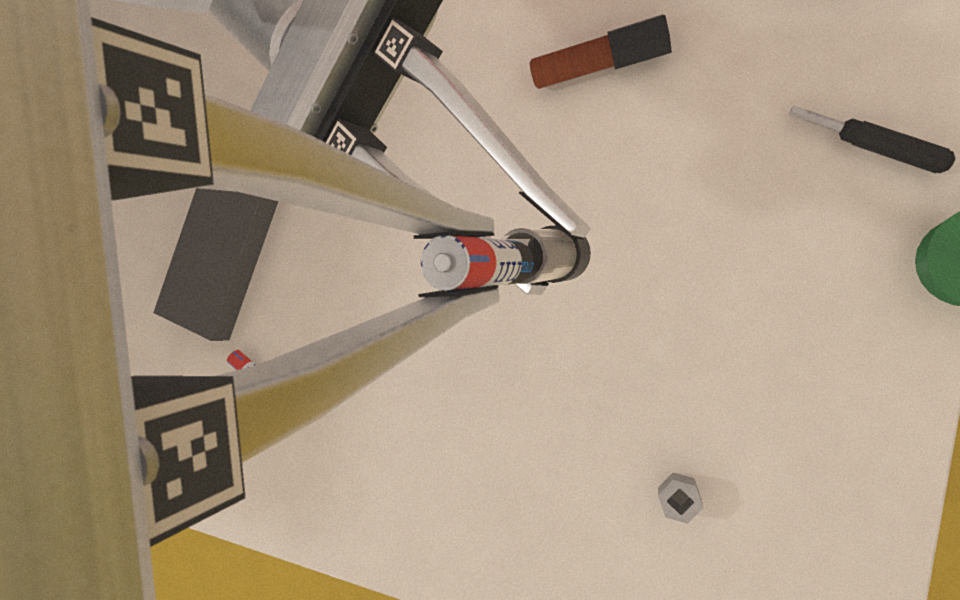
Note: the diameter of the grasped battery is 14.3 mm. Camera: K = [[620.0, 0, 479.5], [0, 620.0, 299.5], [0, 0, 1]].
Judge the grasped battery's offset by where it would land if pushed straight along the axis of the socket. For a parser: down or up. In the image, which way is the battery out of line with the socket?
down
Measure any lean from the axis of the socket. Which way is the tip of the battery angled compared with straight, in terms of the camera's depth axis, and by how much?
Away from the camera, 2°
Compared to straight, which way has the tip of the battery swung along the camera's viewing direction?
Away from the camera
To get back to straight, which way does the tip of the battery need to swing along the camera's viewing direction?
Toward the camera
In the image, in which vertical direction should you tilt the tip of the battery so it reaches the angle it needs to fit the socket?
Up
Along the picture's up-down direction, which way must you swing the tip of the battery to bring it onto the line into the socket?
Upward
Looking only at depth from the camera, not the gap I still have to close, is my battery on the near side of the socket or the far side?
It's on the far side.
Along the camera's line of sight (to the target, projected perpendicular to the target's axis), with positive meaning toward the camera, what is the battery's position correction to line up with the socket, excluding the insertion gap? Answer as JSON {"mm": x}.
{"mm": 2.5}
